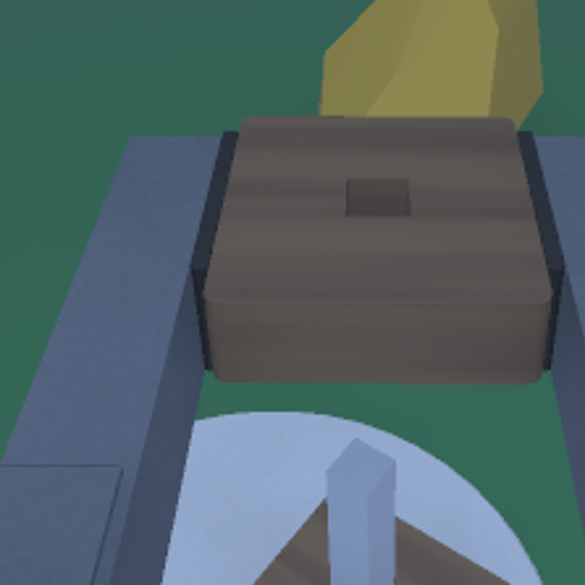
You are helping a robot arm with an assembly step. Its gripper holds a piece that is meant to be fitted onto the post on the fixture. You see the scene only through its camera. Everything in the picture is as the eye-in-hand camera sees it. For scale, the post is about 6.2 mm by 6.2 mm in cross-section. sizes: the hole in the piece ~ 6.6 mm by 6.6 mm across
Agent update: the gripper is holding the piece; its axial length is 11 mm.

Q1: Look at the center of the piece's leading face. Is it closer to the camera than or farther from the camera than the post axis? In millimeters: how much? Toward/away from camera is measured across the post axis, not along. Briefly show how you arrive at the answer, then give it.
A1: Lower end at (377, 274), post at (361, 465)
Gap along the axis ≈ 28.1 mm
Pushed straight on, it lands at (377, 445)
Its miss has a component of 19.8 px farther from the camera
Scale that way ≈ 6.69 px/mm
Offset = 19.8 / 6.69 = 3.0 mm
So: 3.0 mm farther

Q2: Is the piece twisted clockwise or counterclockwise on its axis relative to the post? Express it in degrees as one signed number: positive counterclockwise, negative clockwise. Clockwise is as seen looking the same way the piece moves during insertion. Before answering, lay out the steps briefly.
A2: Across its lower end, its midline runs from (232, 274) to (522, 275)
Matched to the post, that would run from (265, 223) to (506, 333)
So it's rolled about 34° counterclockwise
So: 34

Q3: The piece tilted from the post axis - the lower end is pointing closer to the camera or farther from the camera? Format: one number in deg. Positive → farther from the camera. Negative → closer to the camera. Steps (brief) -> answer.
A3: If it were straight, the piece would be seen about 49° from end-on
It's seen about 49° from end-on
Its top leans 49 - 49 = 0°
So: 0

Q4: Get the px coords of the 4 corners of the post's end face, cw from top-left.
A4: (355, 437), (395, 460), (367, 495), (325, 471)

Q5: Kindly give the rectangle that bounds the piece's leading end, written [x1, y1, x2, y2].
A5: [211, 188, 543, 386]

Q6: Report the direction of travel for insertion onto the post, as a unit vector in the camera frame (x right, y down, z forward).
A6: [0.00, 0.85, 0.53]

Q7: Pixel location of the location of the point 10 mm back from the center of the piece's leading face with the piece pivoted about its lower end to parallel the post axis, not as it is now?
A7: (377, 201)

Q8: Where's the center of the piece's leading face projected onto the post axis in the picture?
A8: (358, 293)
